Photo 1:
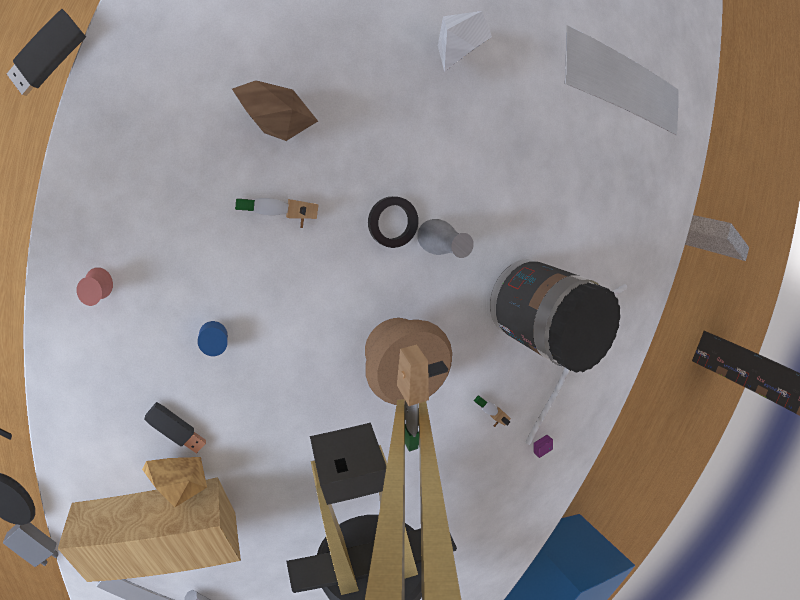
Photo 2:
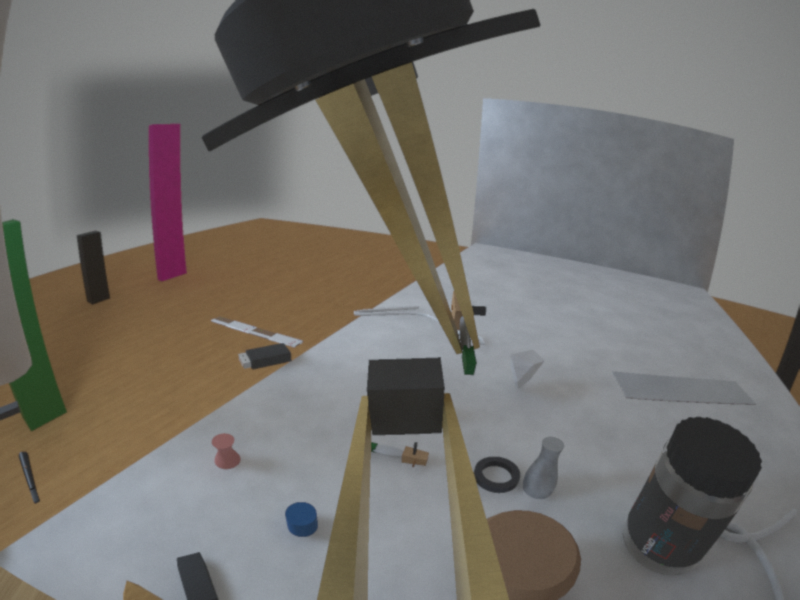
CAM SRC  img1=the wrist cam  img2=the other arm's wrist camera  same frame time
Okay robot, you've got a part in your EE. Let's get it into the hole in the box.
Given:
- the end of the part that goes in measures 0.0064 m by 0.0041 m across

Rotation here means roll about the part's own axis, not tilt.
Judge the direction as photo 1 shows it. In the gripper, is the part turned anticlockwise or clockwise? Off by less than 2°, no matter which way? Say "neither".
Anticlockwise
